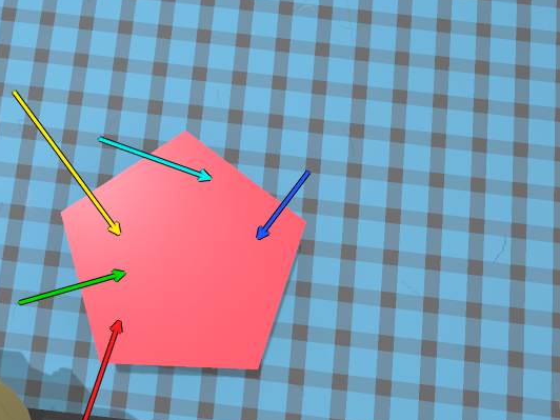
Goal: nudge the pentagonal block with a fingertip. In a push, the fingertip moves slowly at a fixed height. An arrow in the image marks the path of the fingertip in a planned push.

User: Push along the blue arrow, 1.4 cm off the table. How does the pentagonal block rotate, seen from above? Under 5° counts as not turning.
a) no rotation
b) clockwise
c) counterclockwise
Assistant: b
